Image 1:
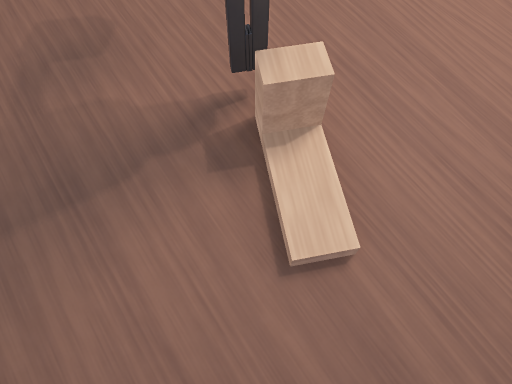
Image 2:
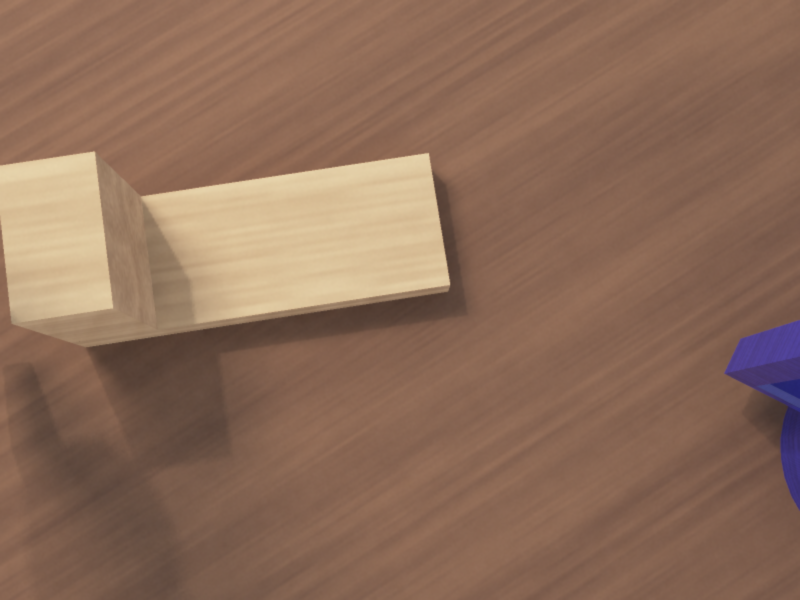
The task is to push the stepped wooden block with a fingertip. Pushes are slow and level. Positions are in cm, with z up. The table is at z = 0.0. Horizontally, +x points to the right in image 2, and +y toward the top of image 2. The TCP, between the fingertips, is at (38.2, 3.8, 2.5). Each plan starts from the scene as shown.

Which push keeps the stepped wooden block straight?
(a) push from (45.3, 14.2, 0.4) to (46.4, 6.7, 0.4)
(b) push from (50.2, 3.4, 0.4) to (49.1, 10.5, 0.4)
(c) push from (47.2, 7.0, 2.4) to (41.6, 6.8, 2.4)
(c)
